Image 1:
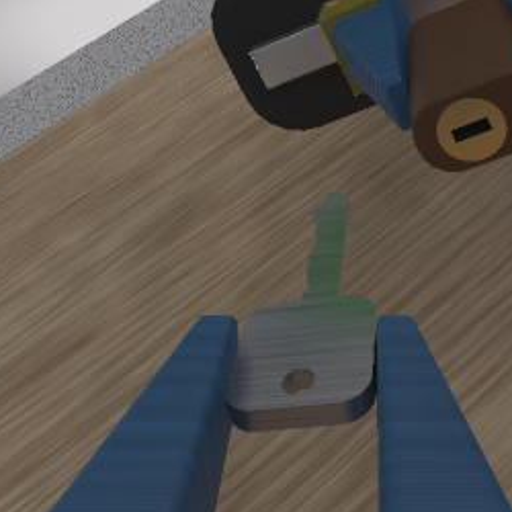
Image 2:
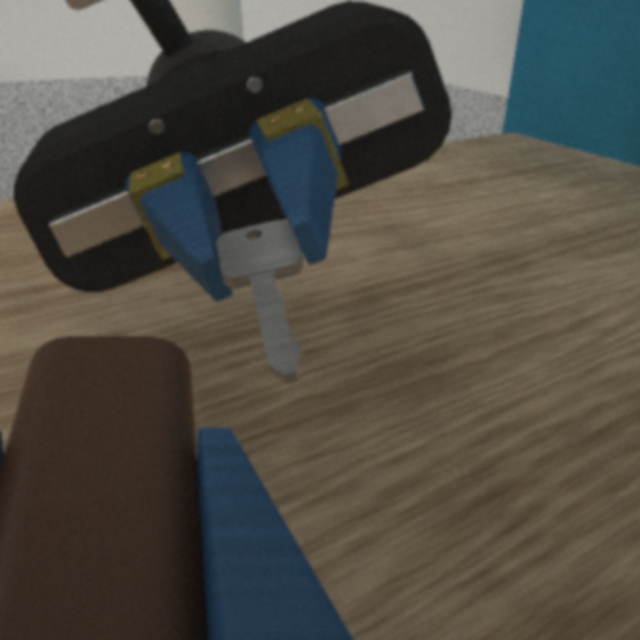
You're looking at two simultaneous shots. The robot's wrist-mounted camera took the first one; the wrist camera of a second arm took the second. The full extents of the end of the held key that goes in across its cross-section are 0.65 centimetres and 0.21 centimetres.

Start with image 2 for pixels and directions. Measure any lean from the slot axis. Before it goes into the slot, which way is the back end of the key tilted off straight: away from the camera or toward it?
The back end is tilted 2° toward the camera.
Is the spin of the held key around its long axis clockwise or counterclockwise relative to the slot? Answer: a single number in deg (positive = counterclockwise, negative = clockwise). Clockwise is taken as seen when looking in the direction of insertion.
-15
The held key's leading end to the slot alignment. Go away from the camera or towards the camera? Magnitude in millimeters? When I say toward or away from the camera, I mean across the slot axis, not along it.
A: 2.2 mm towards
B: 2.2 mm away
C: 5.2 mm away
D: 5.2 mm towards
D
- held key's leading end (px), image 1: [334, 197]
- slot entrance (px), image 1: [471, 129]
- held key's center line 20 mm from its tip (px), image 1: [322, 267]
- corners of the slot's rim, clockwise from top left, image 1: [450, 130], [487, 116], [492, 129], [455, 143]
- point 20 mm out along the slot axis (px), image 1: [486, 193]
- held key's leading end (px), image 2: [291, 378]
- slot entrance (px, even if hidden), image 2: [128, 373]
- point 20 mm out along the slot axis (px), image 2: [133, 301]
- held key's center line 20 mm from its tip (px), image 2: [271, 303]
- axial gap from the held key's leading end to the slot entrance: 1.4 mm
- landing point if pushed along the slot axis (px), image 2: [292, 384]
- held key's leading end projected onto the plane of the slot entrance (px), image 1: [335, 192]
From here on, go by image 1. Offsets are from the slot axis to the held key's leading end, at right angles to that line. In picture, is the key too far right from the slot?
No
